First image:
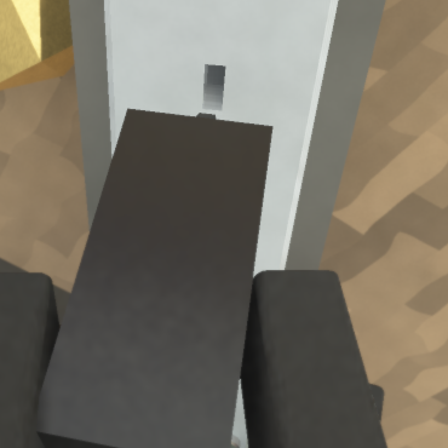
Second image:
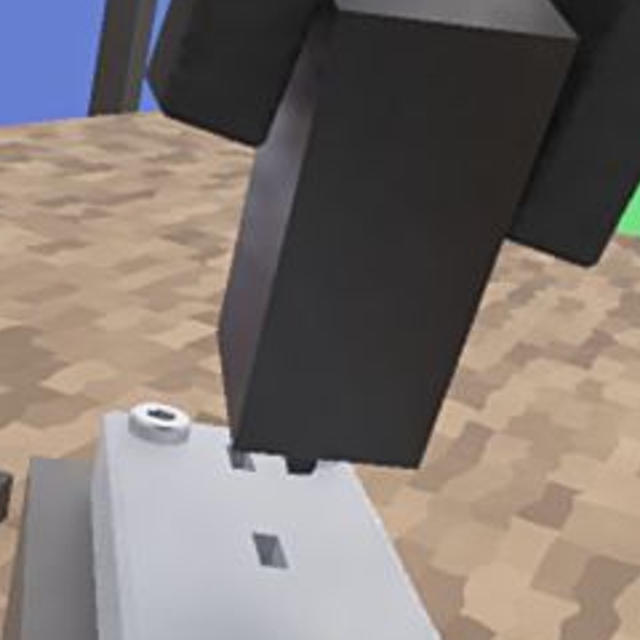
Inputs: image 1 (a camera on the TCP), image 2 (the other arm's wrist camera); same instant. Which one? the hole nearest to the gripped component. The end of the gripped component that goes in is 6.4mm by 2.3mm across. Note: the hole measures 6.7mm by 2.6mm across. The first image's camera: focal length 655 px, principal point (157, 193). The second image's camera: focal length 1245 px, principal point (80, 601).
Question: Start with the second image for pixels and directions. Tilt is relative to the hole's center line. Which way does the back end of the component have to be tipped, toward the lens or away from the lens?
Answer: Away from the lens
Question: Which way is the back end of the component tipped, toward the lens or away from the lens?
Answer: Toward the lens
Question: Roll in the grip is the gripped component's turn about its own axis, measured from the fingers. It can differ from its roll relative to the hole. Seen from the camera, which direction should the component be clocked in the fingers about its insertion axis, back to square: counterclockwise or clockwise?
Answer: clockwise
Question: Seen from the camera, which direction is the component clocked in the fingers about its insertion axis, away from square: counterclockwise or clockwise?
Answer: counterclockwise
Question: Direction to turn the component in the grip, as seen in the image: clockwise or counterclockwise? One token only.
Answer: clockwise
